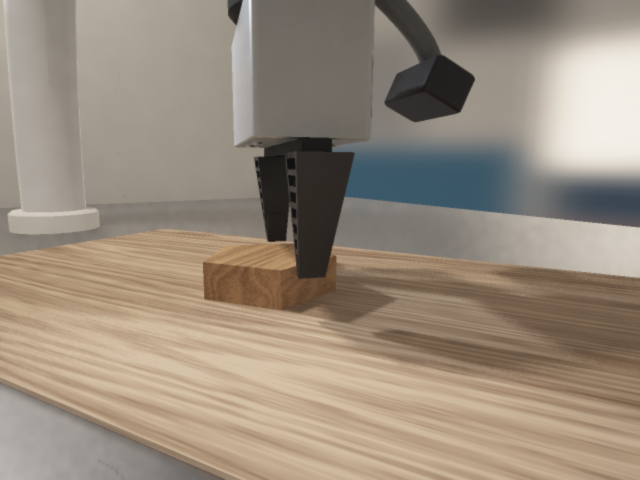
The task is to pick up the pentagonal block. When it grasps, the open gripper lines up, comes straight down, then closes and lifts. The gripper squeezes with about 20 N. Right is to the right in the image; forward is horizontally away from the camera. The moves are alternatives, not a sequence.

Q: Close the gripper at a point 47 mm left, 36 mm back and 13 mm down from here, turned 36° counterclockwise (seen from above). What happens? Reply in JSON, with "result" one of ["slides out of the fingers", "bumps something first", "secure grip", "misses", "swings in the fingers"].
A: {"result": "misses"}

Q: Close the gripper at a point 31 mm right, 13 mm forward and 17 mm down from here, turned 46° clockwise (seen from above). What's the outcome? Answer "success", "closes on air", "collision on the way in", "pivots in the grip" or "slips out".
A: collision on the way in

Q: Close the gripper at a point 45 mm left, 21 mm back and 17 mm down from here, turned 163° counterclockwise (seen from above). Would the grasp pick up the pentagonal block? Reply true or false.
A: false

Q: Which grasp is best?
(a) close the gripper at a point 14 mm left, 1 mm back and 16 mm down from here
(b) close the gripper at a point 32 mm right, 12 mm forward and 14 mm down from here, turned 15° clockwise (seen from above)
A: (a)

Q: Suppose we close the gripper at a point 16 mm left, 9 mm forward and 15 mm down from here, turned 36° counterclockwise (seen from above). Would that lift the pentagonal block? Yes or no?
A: Yes

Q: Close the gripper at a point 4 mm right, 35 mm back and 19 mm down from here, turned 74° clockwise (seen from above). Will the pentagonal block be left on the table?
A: Yes.

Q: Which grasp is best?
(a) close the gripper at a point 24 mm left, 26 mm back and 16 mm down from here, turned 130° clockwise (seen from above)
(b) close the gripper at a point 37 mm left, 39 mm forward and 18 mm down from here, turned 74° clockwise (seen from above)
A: (a)

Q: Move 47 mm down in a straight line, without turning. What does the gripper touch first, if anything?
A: The table

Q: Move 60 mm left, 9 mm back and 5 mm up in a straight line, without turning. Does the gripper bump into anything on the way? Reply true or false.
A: false

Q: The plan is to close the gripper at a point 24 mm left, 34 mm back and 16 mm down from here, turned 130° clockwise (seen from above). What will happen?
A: A finger catches its edge, and pushes it aside.
